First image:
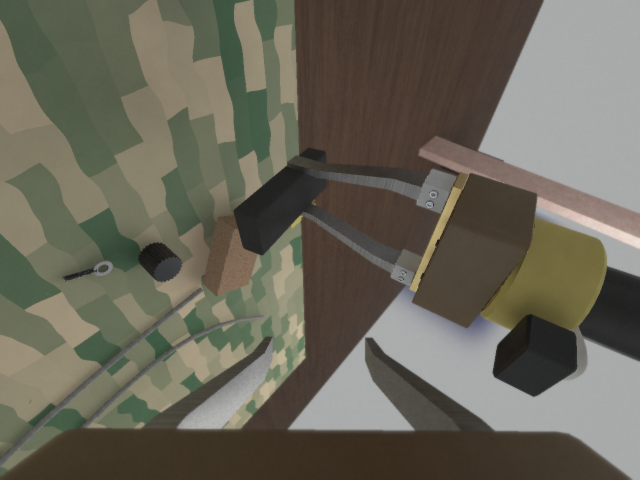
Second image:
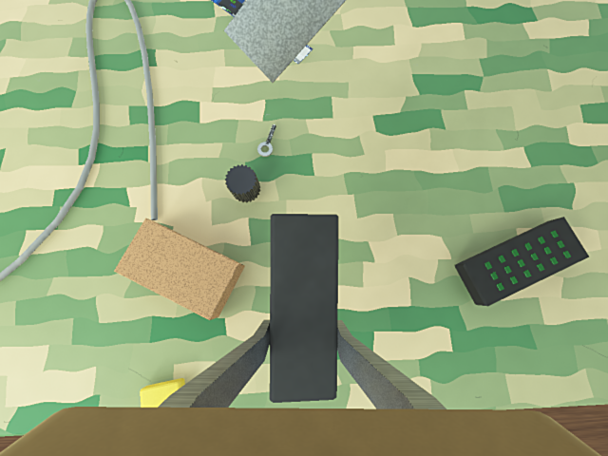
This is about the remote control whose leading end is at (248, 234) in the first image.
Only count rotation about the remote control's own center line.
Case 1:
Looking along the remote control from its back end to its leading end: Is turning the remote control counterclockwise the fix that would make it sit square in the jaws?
Yes
